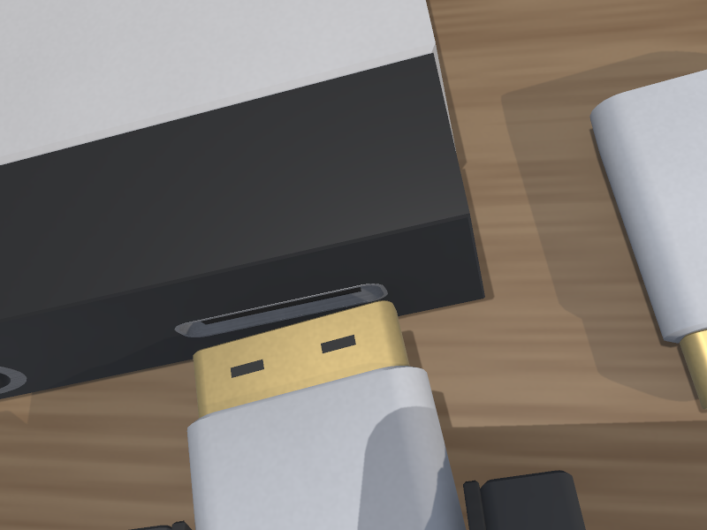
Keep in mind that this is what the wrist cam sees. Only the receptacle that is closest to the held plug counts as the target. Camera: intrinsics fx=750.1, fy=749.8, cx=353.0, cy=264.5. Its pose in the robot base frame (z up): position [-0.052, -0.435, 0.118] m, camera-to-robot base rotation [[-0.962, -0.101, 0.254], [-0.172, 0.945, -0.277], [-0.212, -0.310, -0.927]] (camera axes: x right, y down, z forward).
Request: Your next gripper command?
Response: Swing the held plug's rear end 8° further from the camera, pivoting on its tip. Shift the held plug 1.6 mm to the left. Then guide it straight in.
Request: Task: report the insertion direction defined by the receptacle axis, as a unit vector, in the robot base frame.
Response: [0.33, -0.95, 0.00]
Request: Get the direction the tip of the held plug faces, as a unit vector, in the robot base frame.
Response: [0.39, -0.91, -0.13]
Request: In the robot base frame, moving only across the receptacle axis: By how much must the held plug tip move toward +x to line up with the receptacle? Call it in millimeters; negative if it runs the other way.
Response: 1.3
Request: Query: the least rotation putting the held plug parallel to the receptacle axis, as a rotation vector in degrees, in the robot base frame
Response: [-7, -2, -4]
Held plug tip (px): (294, 333)
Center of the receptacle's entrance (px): (280, 311)
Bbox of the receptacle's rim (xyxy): [179, 285, 382, 335]
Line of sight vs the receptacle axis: 73°
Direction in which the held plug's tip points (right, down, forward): [-0.19, -0.86, 0.47]
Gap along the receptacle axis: 3.4 mm
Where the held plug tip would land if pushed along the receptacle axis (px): (291, 311)
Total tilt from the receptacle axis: 8°
